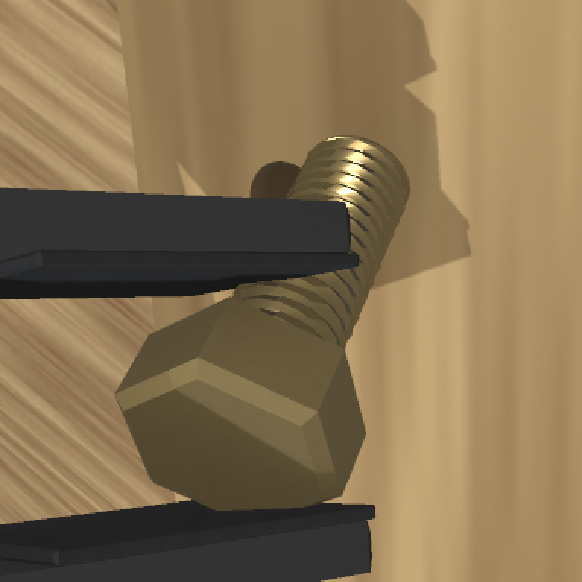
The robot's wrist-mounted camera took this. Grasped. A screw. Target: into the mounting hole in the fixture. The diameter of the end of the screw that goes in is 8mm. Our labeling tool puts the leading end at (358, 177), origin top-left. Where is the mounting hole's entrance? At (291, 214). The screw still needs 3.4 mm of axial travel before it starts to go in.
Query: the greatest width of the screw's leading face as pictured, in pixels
108
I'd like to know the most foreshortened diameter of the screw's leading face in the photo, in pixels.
79
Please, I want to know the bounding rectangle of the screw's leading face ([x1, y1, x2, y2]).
[307, 133, 410, 219]
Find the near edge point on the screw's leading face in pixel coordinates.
(397, 155)
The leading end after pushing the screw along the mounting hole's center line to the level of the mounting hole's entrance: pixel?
(387, 163)
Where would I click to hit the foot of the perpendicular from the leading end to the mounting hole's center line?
(262, 228)
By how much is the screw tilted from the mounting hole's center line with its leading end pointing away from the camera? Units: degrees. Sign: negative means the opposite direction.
8
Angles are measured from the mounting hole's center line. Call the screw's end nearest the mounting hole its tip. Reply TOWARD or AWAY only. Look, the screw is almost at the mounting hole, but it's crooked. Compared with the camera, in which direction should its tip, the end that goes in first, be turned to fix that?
TOWARD
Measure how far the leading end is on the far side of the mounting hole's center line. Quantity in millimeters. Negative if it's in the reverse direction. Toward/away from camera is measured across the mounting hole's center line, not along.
-11.4
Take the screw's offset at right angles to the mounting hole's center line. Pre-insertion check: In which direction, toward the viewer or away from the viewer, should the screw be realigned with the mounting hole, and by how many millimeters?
Away from the viewer, 11.4 mm
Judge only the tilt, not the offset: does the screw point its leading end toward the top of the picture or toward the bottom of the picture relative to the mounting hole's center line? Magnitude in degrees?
24° up
